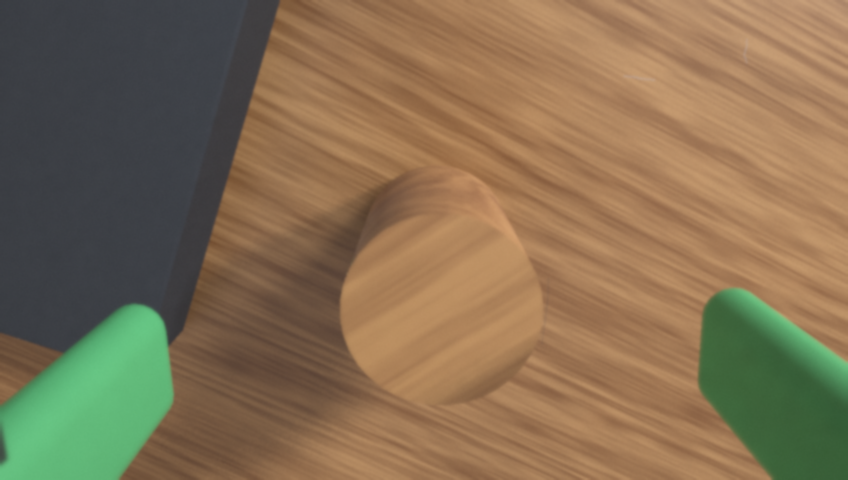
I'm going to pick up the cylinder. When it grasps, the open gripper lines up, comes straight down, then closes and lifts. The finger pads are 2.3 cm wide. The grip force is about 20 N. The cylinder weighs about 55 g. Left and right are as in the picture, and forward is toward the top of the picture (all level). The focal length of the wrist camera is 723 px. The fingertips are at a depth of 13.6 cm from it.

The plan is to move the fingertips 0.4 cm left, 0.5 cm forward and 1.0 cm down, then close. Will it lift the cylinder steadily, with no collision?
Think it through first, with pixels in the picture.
Open fingertips: (166, 315) and (663, 302)
Their height above the table: 7.1 cm
Way in: clear.
Between the pads: nothing. They close 0.5 cm short of it.
Answer: No.
